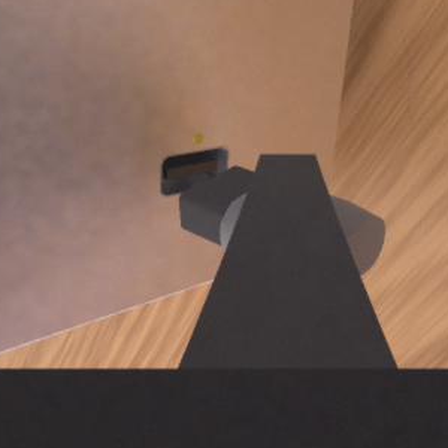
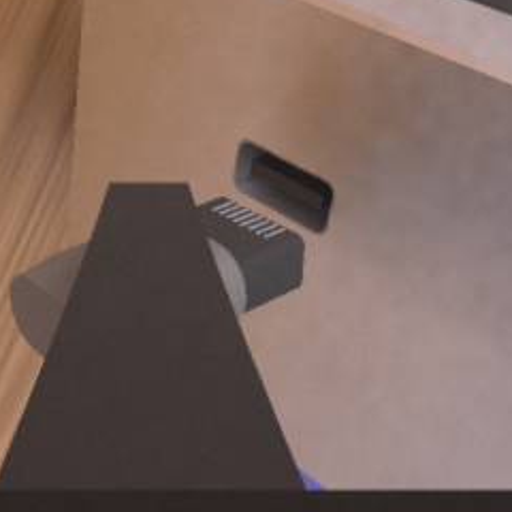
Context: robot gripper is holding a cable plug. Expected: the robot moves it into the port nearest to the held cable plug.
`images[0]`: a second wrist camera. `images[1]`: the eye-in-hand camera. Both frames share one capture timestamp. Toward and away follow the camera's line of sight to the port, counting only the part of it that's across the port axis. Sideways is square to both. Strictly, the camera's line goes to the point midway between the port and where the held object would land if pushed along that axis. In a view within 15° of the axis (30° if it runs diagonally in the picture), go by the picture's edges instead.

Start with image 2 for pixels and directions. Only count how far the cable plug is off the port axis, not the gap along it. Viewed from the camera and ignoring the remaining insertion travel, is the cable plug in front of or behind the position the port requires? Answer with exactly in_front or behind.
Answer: in_front

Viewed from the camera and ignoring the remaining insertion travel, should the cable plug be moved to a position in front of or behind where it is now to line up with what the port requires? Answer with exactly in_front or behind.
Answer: behind

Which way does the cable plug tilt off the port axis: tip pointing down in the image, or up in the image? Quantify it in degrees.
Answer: Down, 6 degrees

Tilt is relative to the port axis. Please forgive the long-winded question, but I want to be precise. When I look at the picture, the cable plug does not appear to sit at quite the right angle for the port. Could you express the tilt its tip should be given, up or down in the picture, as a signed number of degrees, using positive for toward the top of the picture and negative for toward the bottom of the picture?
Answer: +6°

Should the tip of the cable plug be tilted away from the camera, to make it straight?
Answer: Yes

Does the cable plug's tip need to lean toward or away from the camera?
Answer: It needs to lean away from the camera.

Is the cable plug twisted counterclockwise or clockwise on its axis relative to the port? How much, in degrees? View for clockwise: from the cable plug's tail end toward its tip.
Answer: Counterclockwise, 9 degrees

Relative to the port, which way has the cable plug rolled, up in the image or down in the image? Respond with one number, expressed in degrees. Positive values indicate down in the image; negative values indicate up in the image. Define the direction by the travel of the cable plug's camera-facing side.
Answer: -9
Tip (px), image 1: (210, 195)
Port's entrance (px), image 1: (195, 170)
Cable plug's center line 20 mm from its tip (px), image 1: (298, 231)
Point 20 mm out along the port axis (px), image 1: (263, 204)
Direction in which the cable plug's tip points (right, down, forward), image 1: [-0.78, -0.25, 0.57]
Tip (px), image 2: (260, 240)
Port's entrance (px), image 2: (281, 186)
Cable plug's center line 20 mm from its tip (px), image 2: (133, 293)
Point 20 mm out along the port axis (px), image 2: (184, 239)
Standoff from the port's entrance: 12 mm
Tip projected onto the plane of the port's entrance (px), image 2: (317, 206)
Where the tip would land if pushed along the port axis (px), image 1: (170, 174)
